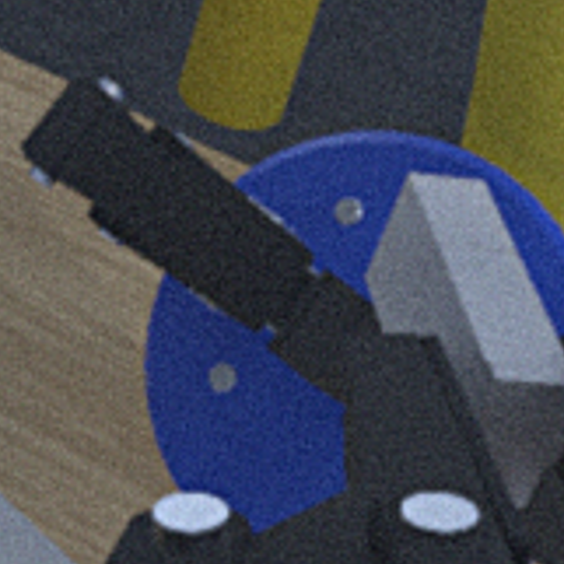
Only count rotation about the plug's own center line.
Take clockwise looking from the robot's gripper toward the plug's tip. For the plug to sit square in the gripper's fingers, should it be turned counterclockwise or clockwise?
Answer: Counterclockwise

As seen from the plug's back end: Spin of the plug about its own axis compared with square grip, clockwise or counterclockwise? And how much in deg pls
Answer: 14° clockwise

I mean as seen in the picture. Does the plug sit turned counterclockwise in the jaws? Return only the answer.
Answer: No

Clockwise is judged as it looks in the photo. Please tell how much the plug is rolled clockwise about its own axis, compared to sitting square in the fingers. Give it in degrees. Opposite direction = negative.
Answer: +14
